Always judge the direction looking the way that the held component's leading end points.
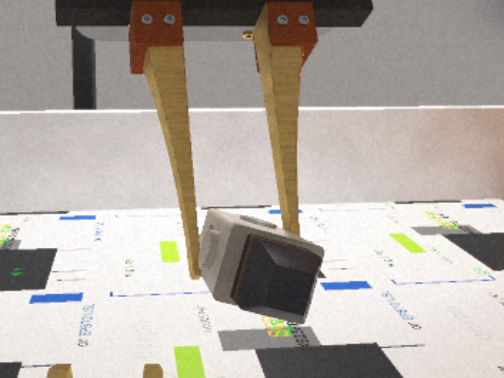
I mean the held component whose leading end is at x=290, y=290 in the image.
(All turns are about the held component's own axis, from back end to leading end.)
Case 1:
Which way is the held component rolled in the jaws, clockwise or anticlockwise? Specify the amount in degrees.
anticlockwise, 17 degrees
